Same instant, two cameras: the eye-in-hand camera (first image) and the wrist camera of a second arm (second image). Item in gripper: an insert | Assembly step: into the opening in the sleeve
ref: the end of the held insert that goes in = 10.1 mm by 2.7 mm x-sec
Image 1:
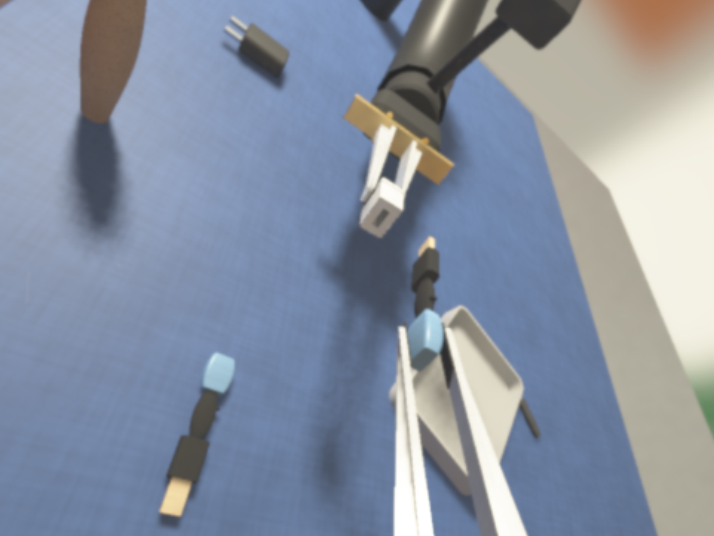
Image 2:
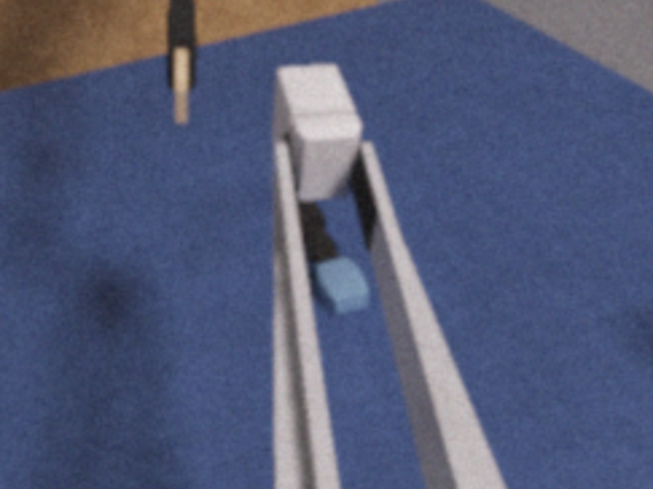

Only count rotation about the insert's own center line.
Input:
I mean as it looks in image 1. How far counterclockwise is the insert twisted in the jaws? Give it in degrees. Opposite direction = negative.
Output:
-29
